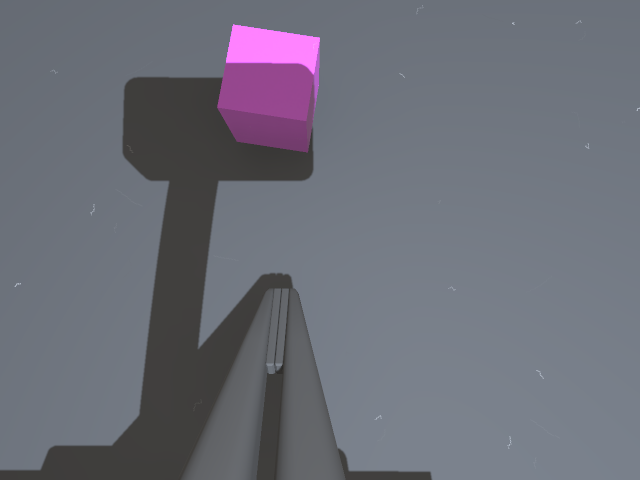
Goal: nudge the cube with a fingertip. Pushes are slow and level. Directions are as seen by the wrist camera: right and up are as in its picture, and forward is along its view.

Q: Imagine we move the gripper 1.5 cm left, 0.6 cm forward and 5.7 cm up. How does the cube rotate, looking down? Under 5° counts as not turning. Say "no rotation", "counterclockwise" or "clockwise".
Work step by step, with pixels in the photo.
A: The push goes from [282, 292] to [238, 112].
In the photo, it goes mostly up.
The center of mass is at [274, 94].
The push's line passes left of the center of mass.
Pushing up, left of the center of mass, turns it clockwise.
Answer: clockwise
